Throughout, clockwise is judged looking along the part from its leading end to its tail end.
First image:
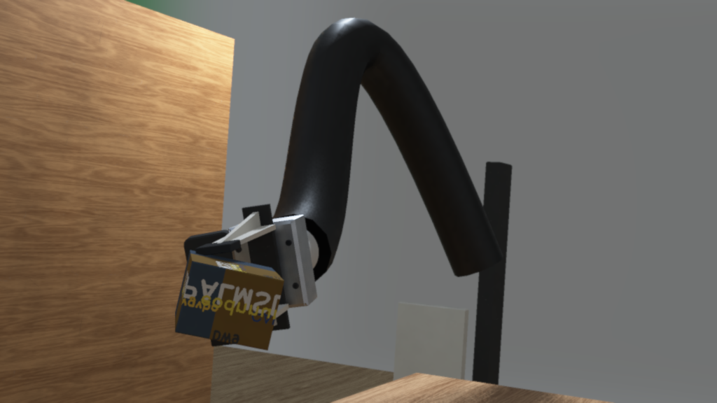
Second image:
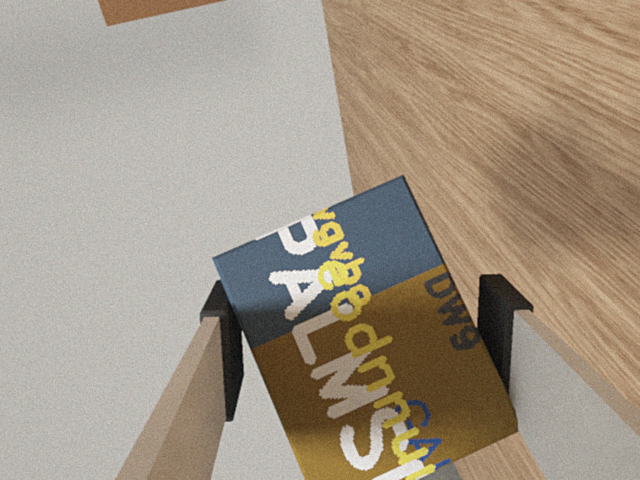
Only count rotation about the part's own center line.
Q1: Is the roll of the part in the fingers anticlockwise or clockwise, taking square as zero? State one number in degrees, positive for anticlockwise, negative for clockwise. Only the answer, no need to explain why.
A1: -23
